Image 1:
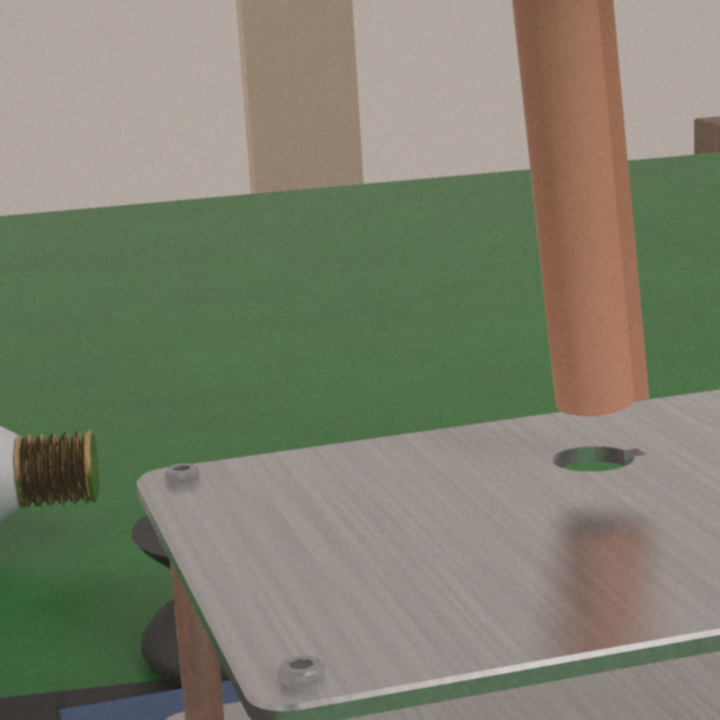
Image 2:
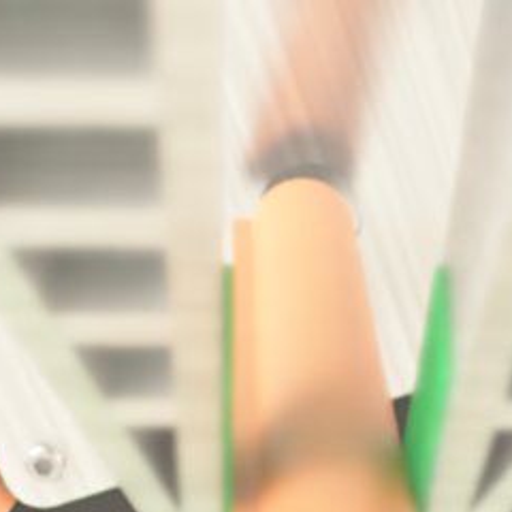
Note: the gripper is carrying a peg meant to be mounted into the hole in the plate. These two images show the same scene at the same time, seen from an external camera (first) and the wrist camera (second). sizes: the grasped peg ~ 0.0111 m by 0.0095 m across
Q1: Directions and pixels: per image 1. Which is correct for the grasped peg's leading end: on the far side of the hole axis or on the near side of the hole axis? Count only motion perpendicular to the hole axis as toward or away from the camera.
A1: near side
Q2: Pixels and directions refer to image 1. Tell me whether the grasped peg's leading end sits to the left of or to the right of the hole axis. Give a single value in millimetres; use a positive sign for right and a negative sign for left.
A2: 0.5
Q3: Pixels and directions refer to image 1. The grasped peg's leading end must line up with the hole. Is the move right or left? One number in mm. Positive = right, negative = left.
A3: -0.5
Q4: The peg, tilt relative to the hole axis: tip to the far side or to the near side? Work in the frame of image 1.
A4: far side
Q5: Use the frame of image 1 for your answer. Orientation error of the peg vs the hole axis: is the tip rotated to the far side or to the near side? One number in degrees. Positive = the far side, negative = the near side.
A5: 5
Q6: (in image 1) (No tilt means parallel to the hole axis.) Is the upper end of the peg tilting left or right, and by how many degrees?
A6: Left, 4 degrees
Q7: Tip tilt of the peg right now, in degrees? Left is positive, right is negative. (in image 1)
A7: -4°
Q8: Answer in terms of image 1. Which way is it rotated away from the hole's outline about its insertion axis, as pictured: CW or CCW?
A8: CW
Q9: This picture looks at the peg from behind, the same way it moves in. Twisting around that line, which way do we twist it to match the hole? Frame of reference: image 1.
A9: Counterclockwise.
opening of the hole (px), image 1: (592, 458)
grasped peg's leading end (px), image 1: (595, 401)
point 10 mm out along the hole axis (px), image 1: (590, 379)
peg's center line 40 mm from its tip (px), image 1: (562, 70)
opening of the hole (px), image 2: (310, 216)
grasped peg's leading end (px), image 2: (302, 232)
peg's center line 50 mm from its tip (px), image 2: (327, 451)
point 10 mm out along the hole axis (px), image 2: (306, 258)
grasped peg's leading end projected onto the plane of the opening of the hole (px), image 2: (305, 201)
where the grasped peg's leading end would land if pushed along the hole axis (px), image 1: (597, 462)
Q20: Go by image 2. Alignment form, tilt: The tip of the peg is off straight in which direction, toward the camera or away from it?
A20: The tip is off straight by 6° away from the camera.
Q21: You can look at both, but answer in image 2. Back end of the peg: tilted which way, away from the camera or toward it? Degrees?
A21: Toward the camera, 6°
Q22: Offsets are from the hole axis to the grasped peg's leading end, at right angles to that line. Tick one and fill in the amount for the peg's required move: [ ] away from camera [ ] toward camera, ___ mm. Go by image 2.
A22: Away from camera, 1.4 mm
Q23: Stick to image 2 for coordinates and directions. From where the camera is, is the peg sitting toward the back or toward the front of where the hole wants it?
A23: front
